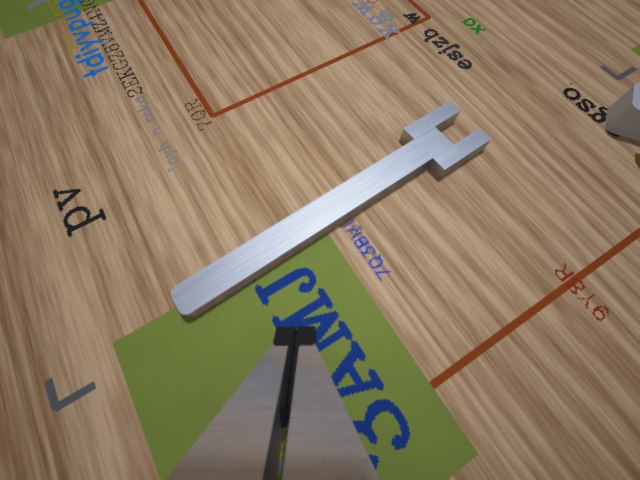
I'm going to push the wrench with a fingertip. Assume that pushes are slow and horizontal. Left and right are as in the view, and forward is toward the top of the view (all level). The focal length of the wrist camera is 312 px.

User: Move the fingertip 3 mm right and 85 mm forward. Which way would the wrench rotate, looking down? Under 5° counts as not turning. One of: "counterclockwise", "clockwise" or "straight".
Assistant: clockwise

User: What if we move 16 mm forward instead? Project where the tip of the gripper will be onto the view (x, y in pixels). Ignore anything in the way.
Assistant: (297, 294)
